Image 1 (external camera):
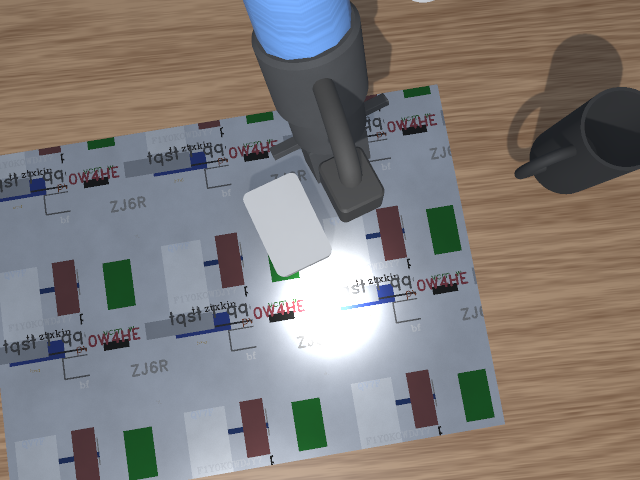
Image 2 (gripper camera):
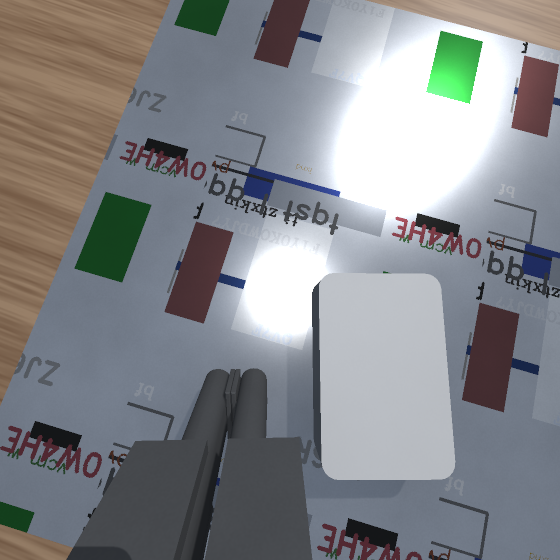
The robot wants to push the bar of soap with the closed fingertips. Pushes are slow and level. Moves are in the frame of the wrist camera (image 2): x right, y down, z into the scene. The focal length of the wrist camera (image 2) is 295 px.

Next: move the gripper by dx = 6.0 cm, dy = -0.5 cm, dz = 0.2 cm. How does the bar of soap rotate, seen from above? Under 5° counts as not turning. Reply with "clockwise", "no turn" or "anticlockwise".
anticlockwise

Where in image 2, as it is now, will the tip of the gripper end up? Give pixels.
(366, 378)

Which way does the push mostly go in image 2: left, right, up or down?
right

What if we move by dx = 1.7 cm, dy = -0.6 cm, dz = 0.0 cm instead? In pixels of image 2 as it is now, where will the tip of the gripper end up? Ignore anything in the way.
(273, 377)
